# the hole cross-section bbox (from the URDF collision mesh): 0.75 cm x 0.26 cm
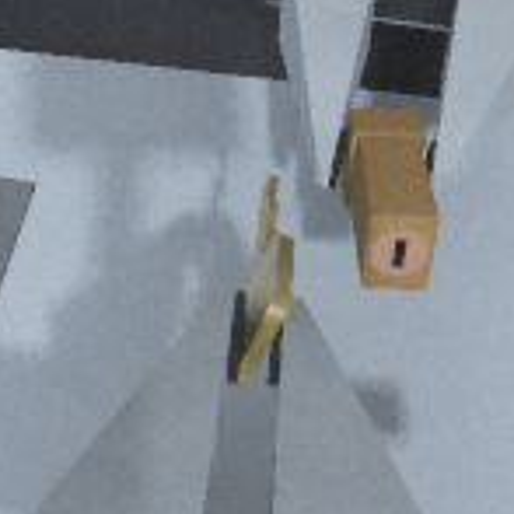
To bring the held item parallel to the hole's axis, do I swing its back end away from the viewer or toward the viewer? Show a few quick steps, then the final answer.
Tip at [271, 179]
50 mm back along its center line: [257, 332]
If it were straight, that would be at [276, 337]
The difference has a component of 6.0 px toward the viewer
At about 4.49 px/mm, that's 6.0 / 4.49 = 1.3 mm
Its back end leans asin(1.3 / 50) = 1° that way, so its tip points away from the viewer
=> Away

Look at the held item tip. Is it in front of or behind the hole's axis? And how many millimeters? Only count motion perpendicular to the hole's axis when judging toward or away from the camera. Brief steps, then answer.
Tip at [271, 179], hole at [399, 253]
Gap along the axis ≈ 0.5 mm
Pushed straight in, it lands at [271, 177]
Its miss has a component of 90.1 px toward the viewer
Scale that way ≈ 3.86 px/mm
Offset = 90.1 / 3.86 = 23.3 mm
=> In front, 23.3 mm

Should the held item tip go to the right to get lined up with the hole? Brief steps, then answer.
Tip at [271, 179], hole at [399, 253]
Gap along the axis ≈ 0.5 mm
Pushed straight in, it lands at [271, 177]
Its miss has a component of 118.2 px to the left
Scale that way ≈ 4.68 px/mm
Offset = 118.2 / 4.68 = 25.3 mm
=> Yes

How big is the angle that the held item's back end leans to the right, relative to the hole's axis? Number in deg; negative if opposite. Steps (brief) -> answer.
Tip at [271, 179]
50 mm back along its center line: [257, 332]
If it were straight, that would be at [276, 337]
The difference has a component of 17.6 px to the left
At about 5.88 px/mm, that's 17.6 / 5.88 = 3.0 mm
Its back end leans asin(3.0 / 50) = 3° that way, so its tip points to the right
=> -3

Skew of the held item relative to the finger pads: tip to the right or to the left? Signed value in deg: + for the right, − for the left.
0

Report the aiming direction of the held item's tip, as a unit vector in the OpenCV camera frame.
[0.05, -0.62, 0.79]
